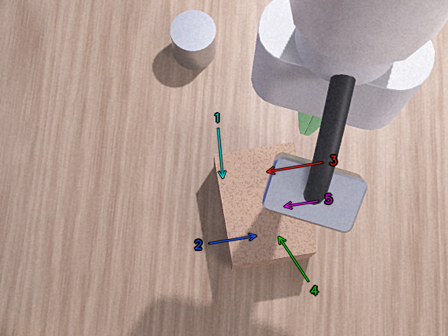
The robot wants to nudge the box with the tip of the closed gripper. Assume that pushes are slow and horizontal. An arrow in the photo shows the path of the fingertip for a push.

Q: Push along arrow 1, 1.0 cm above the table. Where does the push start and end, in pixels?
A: From (218, 128) to (222, 177)

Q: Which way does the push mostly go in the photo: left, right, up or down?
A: down

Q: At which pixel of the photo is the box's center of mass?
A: (262, 206)

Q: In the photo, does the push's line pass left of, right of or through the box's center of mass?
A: Left of it

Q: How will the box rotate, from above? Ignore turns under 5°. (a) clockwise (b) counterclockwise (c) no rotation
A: b
